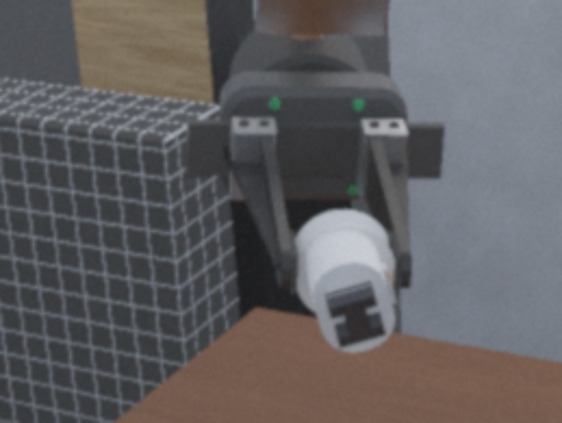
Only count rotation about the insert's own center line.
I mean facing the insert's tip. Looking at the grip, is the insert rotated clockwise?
no
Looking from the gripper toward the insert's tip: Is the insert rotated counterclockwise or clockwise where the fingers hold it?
clockwise
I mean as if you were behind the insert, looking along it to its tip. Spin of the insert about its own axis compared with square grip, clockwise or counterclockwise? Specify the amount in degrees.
18 deg clockwise
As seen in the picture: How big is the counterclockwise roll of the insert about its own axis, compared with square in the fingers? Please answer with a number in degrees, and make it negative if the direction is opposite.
18
